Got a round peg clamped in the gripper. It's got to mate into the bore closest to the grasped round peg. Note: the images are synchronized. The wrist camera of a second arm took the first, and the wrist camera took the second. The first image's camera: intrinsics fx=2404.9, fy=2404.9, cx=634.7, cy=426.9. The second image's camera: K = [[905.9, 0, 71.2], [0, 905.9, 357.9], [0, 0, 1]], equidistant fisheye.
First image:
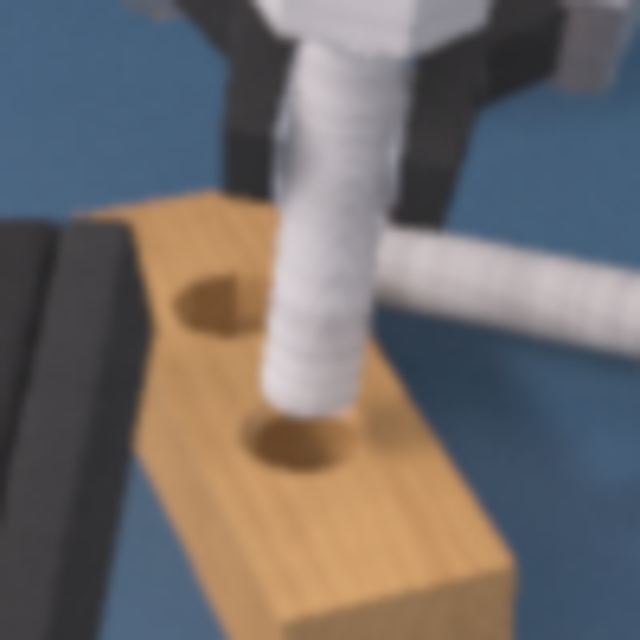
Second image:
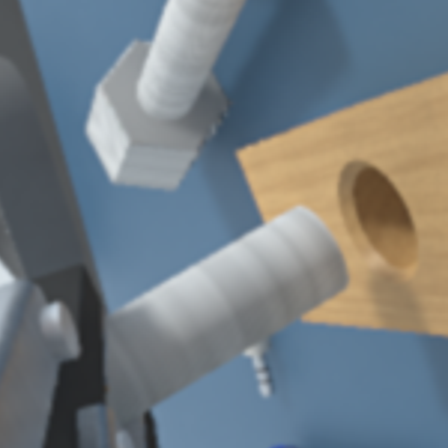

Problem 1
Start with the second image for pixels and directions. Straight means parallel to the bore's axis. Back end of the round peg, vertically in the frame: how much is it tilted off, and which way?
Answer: 5.7°, down
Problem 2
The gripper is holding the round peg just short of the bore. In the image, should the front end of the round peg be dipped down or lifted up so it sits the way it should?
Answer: down
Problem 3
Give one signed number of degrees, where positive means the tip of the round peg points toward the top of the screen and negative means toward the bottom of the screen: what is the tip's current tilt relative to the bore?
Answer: 5.7
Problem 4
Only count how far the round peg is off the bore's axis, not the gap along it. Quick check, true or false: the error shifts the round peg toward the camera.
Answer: False
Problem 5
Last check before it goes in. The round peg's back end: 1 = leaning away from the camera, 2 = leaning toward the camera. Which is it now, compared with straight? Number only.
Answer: 1
